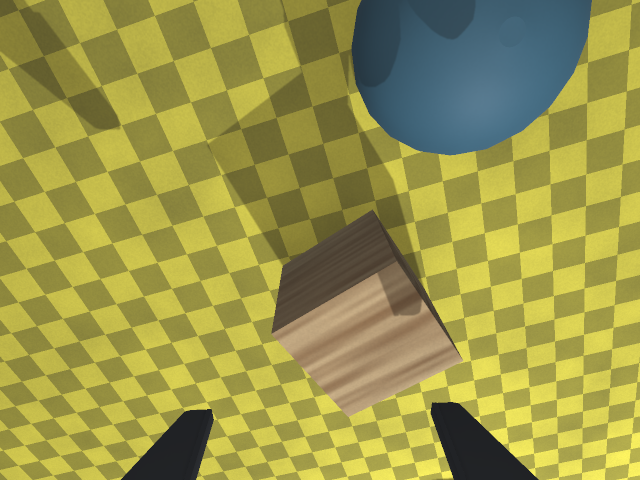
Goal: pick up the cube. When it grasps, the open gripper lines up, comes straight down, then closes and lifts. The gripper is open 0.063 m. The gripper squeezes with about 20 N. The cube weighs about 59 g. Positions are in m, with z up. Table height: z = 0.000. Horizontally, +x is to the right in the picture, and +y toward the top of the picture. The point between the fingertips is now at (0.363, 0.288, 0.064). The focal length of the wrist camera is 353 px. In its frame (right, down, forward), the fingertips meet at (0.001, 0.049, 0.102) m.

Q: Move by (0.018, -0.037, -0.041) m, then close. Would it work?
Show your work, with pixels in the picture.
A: Open fingertips: (288, 392) and (431, 388)
Their height above the table: 0.023 m
Way in: clear.
Between the pads: nothing. They close 0.010 m to the side of it.
Answer: No.
